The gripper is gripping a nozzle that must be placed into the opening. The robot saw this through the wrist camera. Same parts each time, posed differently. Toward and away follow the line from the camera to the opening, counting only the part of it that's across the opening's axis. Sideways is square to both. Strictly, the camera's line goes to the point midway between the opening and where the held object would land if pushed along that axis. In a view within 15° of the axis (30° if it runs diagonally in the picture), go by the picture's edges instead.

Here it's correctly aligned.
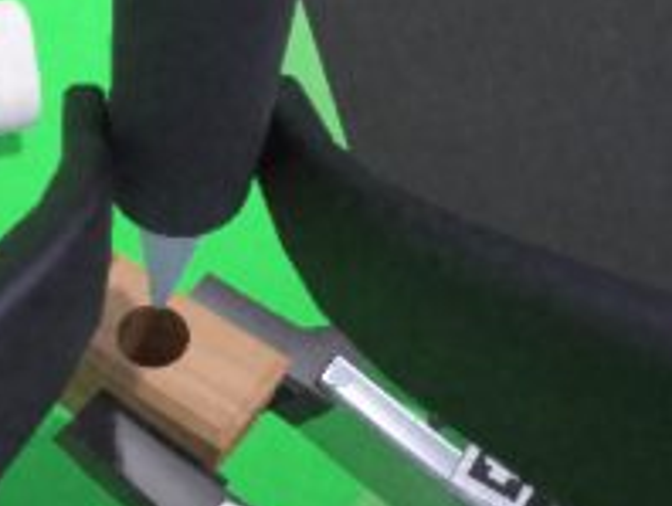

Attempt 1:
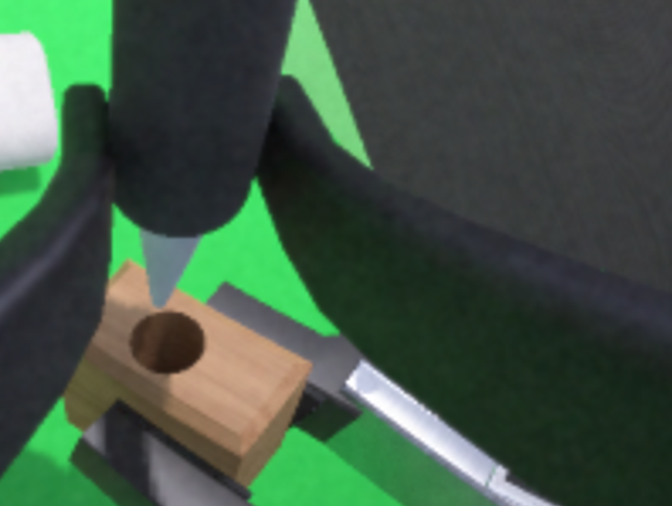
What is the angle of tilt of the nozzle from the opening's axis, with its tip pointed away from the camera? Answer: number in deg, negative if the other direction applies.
4
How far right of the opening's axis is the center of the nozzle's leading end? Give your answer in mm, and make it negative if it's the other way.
-1.6
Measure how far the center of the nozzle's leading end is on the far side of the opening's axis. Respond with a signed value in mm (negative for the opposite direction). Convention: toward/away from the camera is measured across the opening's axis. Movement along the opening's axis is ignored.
1.8
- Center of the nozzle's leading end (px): (159, 301)
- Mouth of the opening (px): (167, 342)
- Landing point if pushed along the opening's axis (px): (158, 332)
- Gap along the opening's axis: 11.2 mm

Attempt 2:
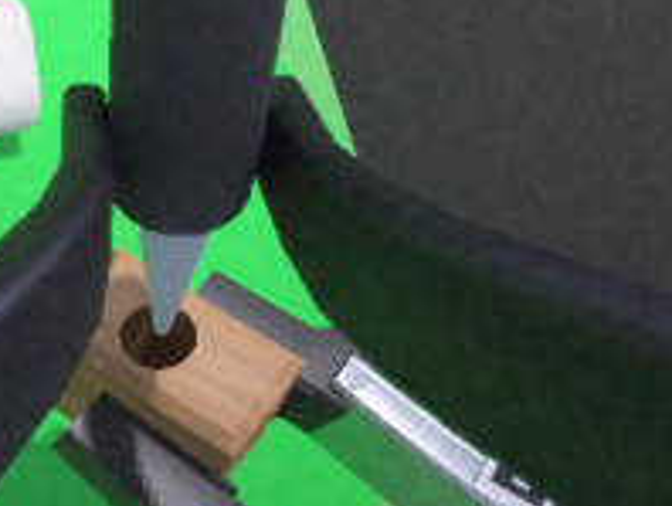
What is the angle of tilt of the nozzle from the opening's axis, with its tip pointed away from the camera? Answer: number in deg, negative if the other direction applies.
-5
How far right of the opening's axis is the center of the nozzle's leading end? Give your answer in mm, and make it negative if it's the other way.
0.3
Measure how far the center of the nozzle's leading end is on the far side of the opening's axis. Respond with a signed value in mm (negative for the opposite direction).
-1.6
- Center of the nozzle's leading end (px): (162, 327)
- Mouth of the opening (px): (158, 335)
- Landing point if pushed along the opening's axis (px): (159, 344)
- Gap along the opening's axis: 7.3 mm

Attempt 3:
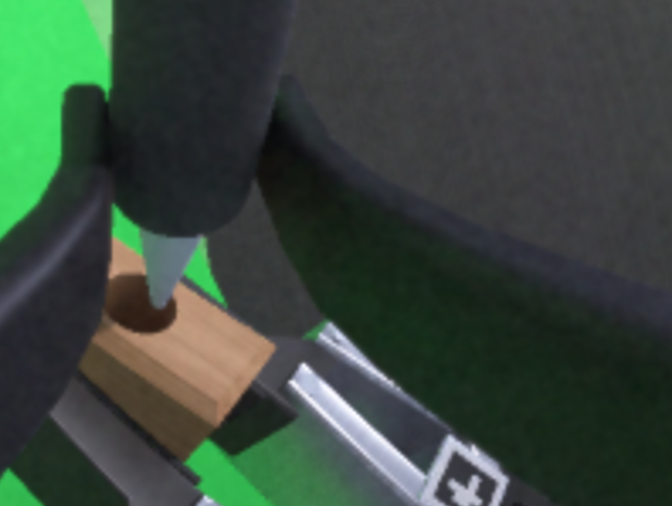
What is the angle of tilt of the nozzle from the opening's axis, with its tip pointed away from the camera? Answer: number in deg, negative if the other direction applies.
19
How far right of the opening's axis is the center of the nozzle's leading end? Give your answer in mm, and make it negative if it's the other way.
2.5
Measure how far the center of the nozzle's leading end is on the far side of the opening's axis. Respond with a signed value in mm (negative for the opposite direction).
1.6
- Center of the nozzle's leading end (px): (159, 301)
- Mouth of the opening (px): (139, 302)
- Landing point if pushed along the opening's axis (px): (157, 303)
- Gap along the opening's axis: 0.6 mm

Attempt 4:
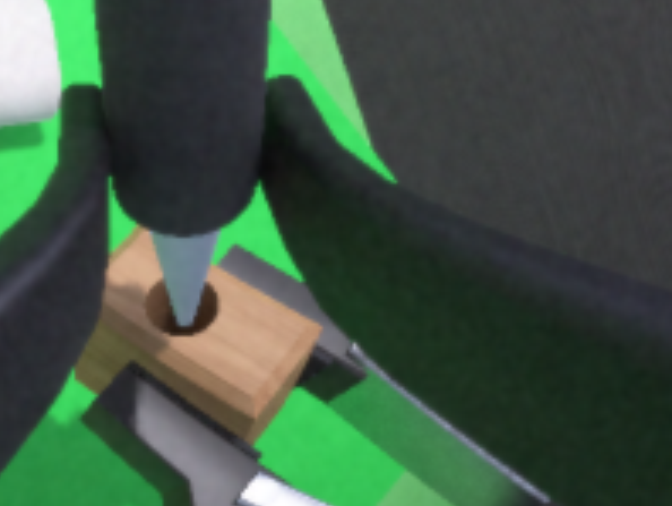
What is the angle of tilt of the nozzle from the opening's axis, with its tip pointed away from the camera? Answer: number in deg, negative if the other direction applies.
-3
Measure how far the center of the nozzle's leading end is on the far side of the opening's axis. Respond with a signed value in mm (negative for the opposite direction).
-7.4
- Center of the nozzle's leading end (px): (185, 319)
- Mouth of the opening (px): (182, 304)
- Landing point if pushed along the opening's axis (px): (180, 344)
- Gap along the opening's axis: 10.4 mm
